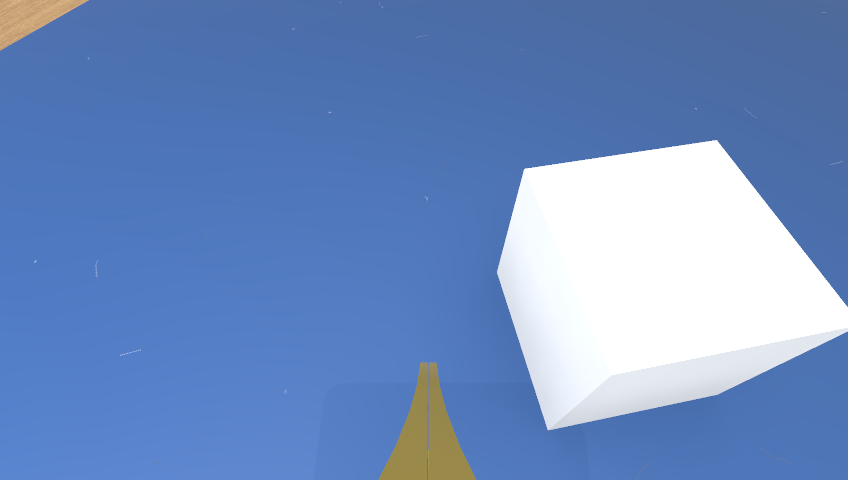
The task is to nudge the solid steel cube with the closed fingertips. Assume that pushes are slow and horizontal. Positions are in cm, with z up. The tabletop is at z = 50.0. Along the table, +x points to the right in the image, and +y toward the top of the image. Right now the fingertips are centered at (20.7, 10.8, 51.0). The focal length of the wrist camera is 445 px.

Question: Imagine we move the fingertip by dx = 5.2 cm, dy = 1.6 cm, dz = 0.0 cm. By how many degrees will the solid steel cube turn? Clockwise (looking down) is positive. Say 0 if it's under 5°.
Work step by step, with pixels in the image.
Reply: The push goes from (428, 373) to (586, 323).
In the image, it goes mostly right.
The center of mass is at (628, 291). Projected to the push's height, it's at (608, 316).
The push's line passes through the center of mass.
Pushing right, through the center of mass, slides it with almost no turn.
Answer: 0
